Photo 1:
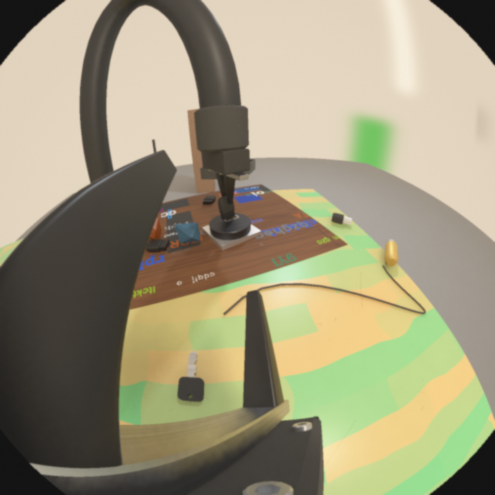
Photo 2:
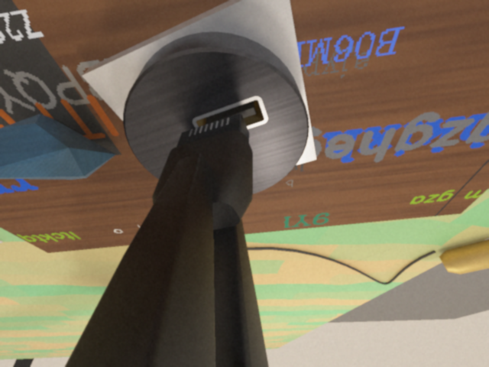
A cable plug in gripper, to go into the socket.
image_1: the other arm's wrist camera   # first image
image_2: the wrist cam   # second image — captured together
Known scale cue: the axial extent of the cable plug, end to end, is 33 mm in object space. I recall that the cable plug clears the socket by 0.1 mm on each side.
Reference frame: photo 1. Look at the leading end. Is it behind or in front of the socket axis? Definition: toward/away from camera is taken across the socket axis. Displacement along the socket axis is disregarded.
in front

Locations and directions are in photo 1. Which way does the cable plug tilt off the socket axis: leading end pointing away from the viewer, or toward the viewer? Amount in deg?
toward, 2°

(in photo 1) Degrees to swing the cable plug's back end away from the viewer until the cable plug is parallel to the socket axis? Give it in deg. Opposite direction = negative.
-2

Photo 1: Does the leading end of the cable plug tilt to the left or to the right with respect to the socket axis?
right

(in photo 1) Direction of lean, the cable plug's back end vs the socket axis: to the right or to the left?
left
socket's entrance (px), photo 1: (231, 218)
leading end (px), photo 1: (228, 217)
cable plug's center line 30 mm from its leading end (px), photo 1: (225, 198)
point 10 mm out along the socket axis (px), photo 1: (230, 212)
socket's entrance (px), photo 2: (230, 120)
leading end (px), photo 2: (215, 133)
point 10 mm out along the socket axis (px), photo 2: (230, 140)
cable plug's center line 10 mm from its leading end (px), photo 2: (211, 153)
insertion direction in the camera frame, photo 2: [-0.04, -0.76, 0.65]
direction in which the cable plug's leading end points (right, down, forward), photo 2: [0.03, -0.72, 0.69]
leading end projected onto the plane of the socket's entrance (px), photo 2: (215, 126)
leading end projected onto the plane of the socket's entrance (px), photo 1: (228, 219)
